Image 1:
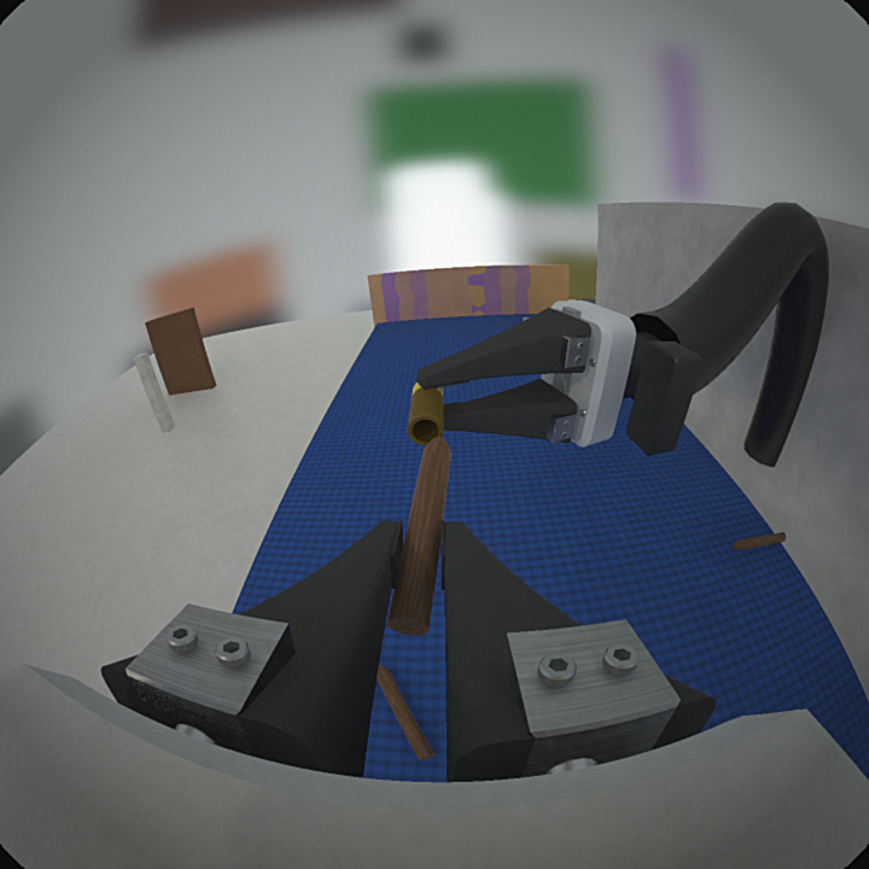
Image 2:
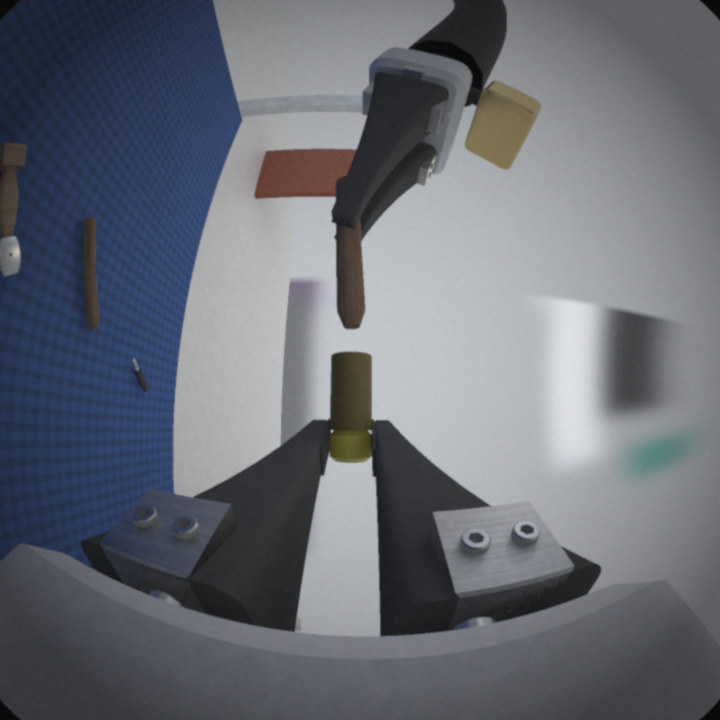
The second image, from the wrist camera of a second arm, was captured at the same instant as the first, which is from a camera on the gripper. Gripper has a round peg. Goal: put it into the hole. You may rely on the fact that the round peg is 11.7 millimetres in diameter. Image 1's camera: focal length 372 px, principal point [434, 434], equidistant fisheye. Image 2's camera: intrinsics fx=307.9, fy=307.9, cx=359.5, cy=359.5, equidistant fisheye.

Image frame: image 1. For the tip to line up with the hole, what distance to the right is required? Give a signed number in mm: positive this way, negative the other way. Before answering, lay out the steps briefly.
Tip at [438, 443], hole at [425, 431]
Gap along the axis ≈ 10.5 mm
Pushed straight in, it lands at [438, 430]
Its miss has a component of 13.4 px to the right
Scale that way ≈ 2.2 px/mm
Offset = 13.4 / 2.2 = 6.1 mm
Answer: -6.1
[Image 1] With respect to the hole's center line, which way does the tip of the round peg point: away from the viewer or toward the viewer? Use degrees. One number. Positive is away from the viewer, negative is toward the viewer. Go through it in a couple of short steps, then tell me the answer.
If it were straight, the round peg would be seen about 34° from end-on
It's seen about 37° from end-on
Its back end leans 37 - 34 = 3° away from the viewer, so its tip points toward the viewer
Answer: -3
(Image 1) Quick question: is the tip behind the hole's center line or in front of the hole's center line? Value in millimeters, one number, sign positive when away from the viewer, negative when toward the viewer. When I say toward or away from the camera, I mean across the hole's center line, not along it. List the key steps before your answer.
Image 1: tip at [438, 443], hole at [425, 431]
Image 2: tip at [351, 326], hole at [351, 355]
Let g be the gap along the axis, d the offset away from image 1's camera, and s the offset to the right in image 1
s ≈ 6.1 mm
In image 1 it looks 5.0 mm out along the axis: 0.53 g + 0.85 d - 0.03 s = 5.0
In image 2 it looks 11.5 mm out along the axis: 0.98 g - 0.02 d + 0.21 s = 11.5
Solving: g = 10.4 mm, d = -0.4 mm
Answer: -0.4
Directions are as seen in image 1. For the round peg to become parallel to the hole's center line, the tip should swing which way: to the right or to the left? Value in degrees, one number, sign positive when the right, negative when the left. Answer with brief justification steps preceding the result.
Tip at [438, 443]
50 mm back along its center line: [423, 534]
If it were straight, that would be at [438, 529]
The difference has a component of 14.4 px to the left
At about 3.07 px/mm, that's 14.4 / 3.07 = 4.7 mm
Its back end leans asin(4.7 / 50) = 5° that way, so its tip points to the right
Answer: -5
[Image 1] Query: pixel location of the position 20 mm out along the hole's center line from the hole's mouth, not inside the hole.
[423, 456]
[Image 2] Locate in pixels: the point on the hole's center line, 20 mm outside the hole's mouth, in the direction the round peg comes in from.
[352, 309]
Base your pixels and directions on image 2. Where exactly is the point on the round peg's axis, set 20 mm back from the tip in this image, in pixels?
[350, 283]
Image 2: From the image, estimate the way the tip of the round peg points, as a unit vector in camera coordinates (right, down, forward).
[0.05, 0.96, -0.29]
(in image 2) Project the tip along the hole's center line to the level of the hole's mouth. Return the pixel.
[351, 352]
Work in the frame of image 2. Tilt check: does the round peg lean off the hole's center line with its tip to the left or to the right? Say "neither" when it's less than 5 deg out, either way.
neither
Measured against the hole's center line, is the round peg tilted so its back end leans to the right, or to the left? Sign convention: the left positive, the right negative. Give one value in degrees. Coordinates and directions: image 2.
3
